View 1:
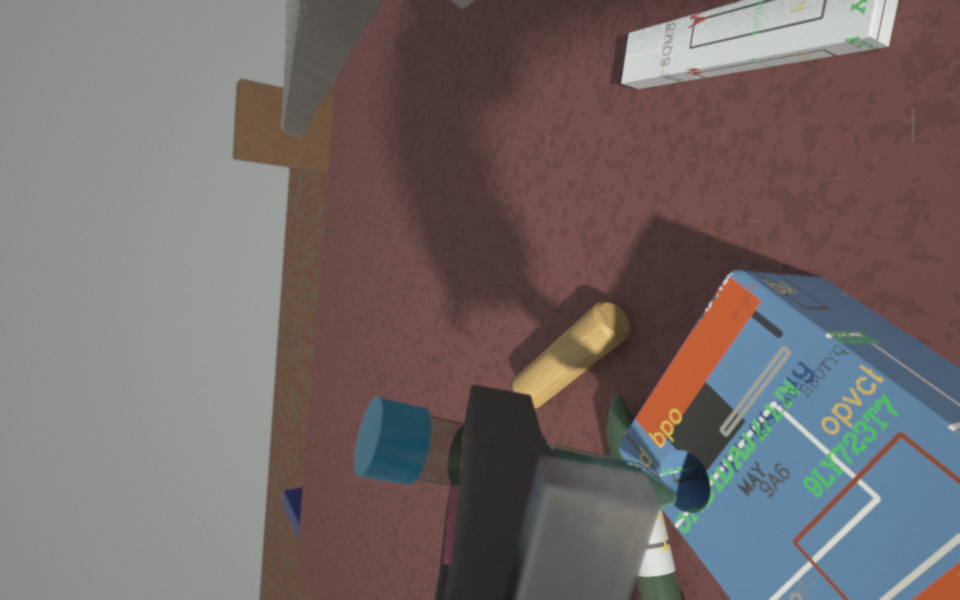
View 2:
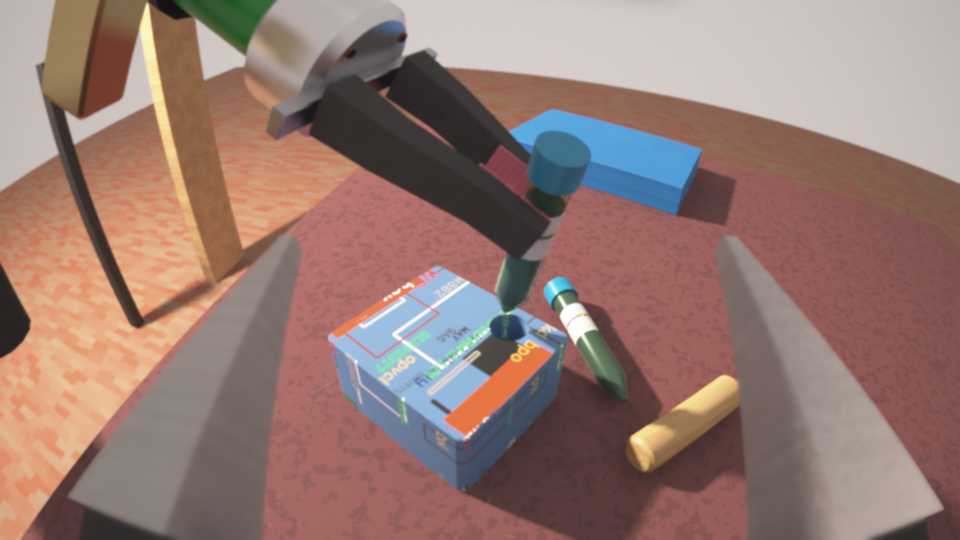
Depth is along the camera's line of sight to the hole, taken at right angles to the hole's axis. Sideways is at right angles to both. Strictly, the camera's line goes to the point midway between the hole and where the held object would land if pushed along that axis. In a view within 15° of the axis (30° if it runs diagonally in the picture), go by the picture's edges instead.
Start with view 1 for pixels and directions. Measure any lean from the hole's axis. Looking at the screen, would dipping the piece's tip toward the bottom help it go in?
No
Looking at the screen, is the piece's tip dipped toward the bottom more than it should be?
Yes
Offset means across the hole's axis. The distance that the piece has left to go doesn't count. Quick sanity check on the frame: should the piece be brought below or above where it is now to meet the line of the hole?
Above
